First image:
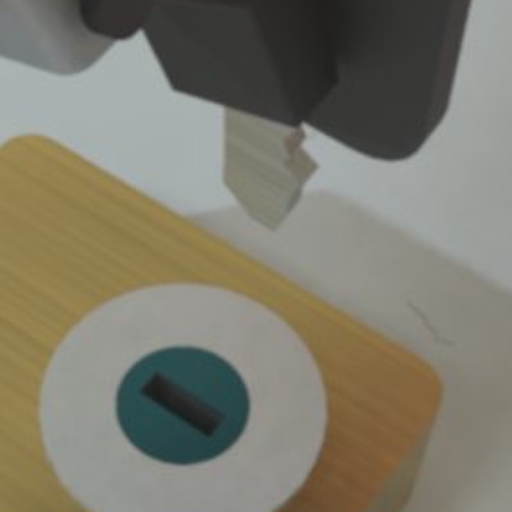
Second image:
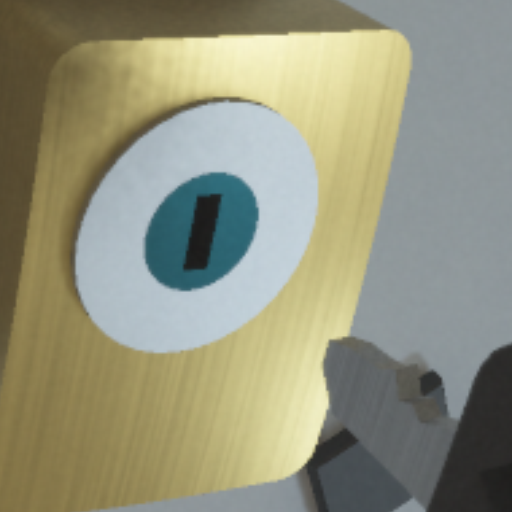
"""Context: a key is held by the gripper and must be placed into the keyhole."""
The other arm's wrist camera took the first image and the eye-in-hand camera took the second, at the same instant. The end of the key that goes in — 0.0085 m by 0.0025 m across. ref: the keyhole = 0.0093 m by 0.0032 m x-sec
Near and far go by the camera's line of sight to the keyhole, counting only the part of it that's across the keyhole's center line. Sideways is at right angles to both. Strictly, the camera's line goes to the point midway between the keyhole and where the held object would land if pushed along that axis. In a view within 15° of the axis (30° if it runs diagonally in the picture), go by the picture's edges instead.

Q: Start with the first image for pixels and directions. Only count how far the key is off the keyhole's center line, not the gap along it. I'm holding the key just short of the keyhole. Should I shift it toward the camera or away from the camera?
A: I should shift it toward the camera.

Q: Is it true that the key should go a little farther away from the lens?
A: No

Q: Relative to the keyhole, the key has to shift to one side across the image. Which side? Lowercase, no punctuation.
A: left

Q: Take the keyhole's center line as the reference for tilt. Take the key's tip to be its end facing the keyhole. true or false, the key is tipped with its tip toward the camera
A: false

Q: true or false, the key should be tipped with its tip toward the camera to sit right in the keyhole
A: true

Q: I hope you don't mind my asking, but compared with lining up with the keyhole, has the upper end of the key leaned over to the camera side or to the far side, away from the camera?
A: Camera side
